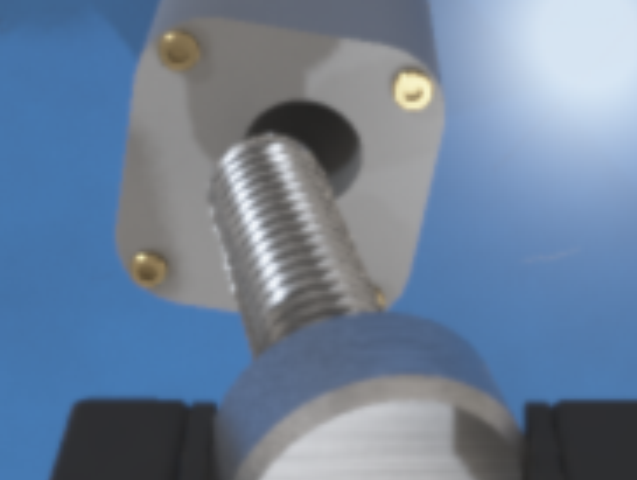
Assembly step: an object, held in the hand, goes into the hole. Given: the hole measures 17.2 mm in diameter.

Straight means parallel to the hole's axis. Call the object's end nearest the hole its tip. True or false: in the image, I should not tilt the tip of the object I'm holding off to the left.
True
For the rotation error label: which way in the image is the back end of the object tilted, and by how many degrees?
Right, 13°
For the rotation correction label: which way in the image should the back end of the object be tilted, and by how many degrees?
Left, 13°
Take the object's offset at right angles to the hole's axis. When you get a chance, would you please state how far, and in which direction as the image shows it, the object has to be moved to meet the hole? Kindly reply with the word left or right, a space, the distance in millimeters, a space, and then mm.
right 5 mm
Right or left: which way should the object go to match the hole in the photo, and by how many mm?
Right, 5 mm
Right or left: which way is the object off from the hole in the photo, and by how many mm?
Left, 5 mm
